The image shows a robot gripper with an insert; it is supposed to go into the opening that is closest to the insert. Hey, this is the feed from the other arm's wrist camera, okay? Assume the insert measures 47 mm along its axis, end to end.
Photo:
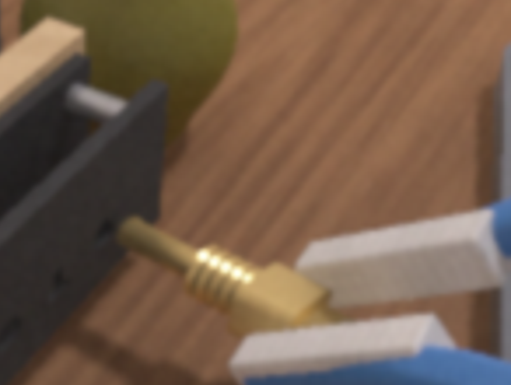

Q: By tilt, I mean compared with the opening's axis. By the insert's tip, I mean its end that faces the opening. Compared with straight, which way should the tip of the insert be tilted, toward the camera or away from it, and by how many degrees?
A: Toward the camera, 4°
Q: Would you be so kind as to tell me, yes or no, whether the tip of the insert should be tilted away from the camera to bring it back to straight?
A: No
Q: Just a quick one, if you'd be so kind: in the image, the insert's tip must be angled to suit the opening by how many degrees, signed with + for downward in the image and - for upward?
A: +4°
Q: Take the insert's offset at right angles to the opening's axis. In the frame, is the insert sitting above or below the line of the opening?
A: Above
